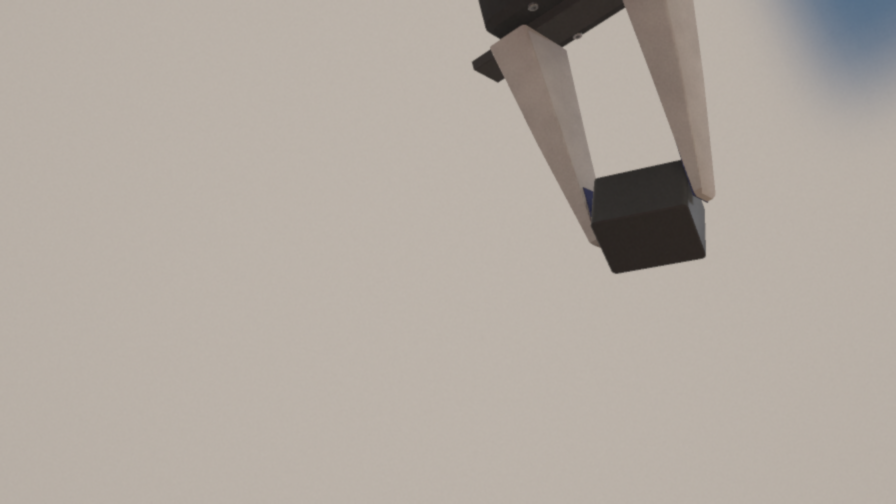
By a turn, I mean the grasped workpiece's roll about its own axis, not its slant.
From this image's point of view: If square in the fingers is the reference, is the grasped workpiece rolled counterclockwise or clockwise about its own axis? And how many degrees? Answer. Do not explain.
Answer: Clockwise, 18°
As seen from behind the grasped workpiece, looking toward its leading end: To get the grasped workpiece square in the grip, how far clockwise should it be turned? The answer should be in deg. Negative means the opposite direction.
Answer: 18
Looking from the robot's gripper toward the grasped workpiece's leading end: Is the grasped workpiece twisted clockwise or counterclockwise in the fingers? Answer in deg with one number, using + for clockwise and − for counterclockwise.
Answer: -18
